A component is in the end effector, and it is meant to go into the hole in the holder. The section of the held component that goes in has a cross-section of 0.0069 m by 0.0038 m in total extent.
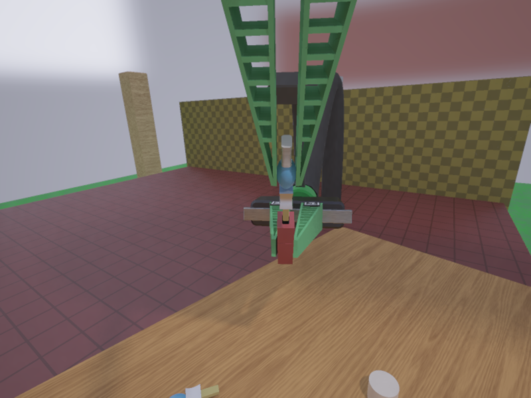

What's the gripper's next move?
It's lined up and straight, so push it straight in.
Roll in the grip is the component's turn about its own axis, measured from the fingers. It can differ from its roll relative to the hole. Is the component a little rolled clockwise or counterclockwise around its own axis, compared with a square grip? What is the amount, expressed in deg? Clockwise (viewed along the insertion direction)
Can't tell exactly from this view: probably between 15° clockwise and 14° counterclockwise. I'd look again from closer, or from another side.
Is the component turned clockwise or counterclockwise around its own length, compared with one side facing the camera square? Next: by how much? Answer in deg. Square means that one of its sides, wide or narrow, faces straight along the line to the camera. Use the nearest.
Hard to tell from this view: probably between 23° clockwise and 6° counterclockwise. I'd look again from closer, or from another side.
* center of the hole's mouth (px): [285, 219]
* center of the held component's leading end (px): [285, 216]
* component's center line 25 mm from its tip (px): [286, 188]
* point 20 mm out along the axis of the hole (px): [285, 197]
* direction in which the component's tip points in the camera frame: [0.05, 0.70, 0.71]
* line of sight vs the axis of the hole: 40°
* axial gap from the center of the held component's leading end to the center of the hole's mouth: 2.6 mm
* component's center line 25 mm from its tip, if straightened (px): [286, 188]
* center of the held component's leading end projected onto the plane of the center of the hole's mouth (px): [285, 219]
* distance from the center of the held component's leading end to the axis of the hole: 0.0 mm
